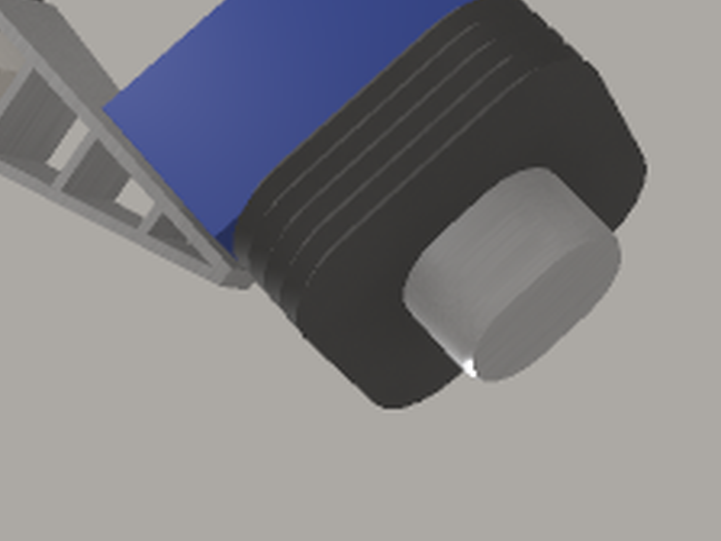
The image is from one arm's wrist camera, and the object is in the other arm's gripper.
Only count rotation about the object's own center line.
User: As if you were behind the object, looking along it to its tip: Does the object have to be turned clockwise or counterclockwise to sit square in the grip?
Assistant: Clockwise
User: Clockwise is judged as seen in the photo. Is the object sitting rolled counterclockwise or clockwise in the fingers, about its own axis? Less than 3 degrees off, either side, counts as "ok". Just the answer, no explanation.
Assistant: Clockwise
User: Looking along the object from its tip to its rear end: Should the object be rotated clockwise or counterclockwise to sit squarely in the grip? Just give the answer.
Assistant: Counterclockwise
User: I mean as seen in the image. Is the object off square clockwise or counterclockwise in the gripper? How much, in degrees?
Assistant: Clockwise, 22 degrees
